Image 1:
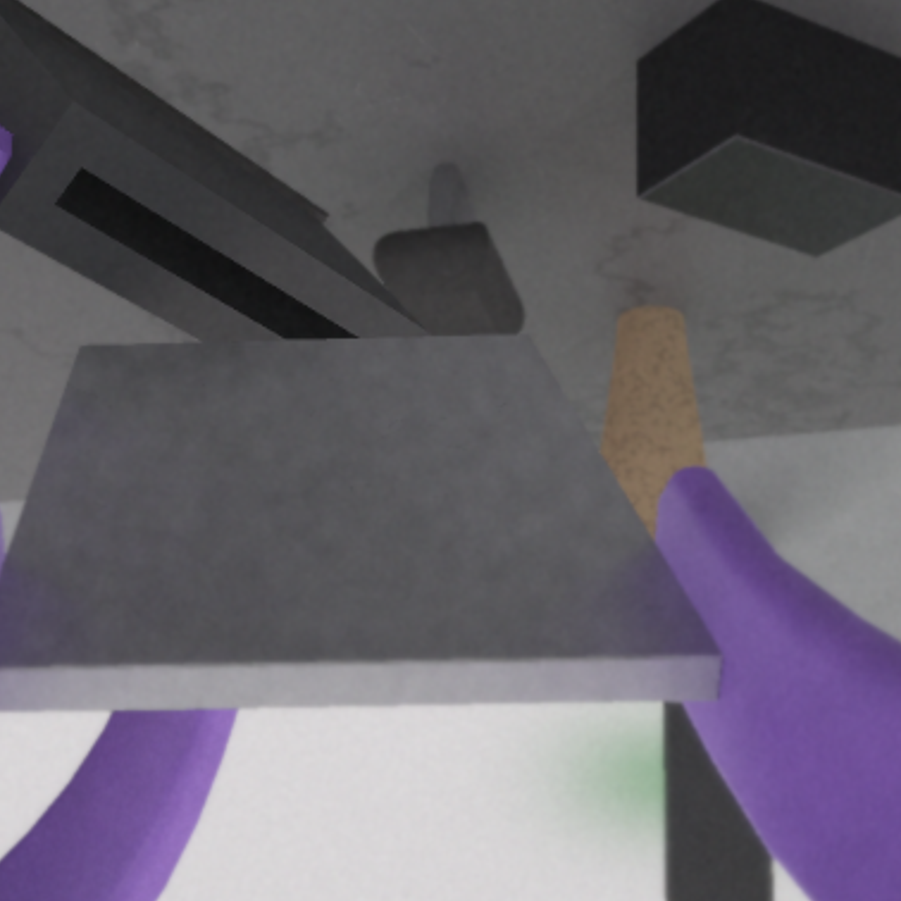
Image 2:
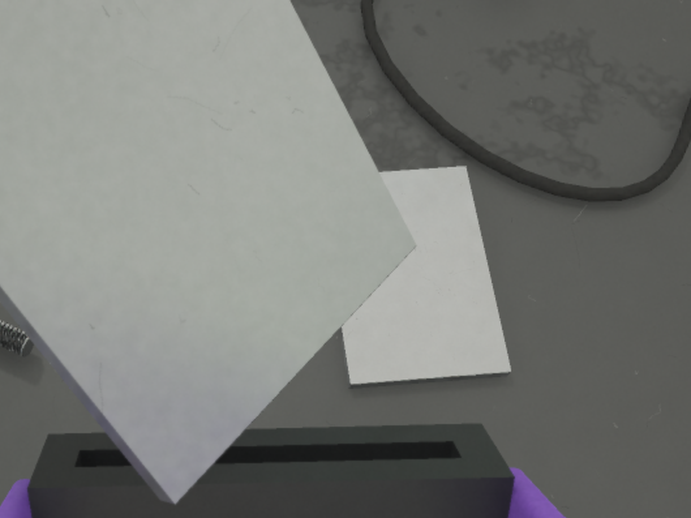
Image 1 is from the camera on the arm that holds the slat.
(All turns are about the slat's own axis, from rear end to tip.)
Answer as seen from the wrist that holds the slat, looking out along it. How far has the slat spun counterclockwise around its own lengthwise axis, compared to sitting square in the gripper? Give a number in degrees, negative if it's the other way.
0
